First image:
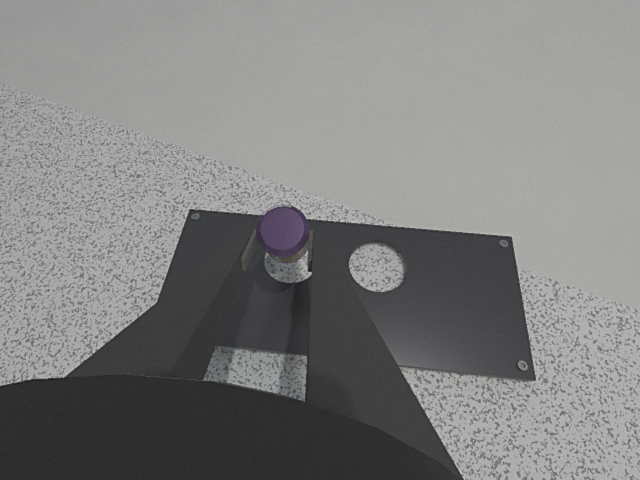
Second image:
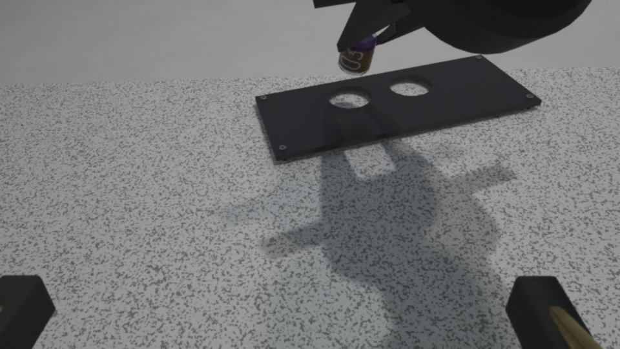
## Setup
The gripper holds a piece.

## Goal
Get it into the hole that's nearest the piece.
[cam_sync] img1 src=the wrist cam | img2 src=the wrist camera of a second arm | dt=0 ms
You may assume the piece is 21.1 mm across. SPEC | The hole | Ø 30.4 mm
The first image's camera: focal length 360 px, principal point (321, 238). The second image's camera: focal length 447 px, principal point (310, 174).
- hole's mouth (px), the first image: (291, 256)
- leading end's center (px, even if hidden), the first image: (287, 241)
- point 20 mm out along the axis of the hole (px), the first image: (288, 237)
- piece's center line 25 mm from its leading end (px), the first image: (282, 229)
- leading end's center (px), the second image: (353, 66)
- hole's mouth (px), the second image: (349, 96)
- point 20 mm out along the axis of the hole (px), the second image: (349, 70)
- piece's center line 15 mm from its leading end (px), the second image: (357, 48)
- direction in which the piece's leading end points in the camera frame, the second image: [-0.09, 0.55, 0.83]
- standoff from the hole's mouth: 25 mm
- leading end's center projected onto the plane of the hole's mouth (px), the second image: (353, 99)
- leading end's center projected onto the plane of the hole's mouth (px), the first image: (292, 264)

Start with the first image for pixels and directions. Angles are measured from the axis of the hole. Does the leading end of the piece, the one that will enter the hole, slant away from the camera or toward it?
away

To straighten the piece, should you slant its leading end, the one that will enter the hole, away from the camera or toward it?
toward

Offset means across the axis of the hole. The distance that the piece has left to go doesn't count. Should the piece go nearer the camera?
No

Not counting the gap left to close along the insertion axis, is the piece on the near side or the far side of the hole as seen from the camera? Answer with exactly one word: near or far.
near
